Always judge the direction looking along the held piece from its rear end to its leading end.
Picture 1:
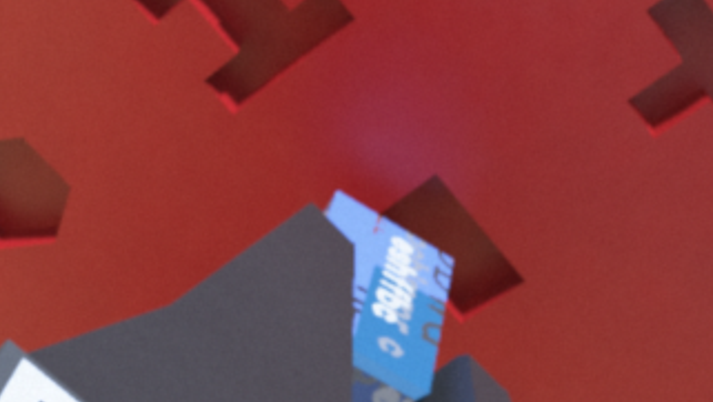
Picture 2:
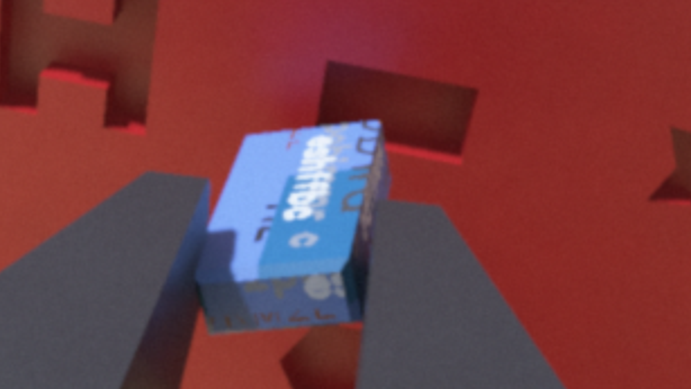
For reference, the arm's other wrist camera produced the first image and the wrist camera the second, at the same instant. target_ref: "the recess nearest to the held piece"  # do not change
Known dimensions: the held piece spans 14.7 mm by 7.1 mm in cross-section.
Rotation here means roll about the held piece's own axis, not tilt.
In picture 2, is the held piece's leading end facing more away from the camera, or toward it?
away
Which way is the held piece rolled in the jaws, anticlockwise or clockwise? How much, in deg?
16° anticlockwise
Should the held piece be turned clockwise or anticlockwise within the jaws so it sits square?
clockwise
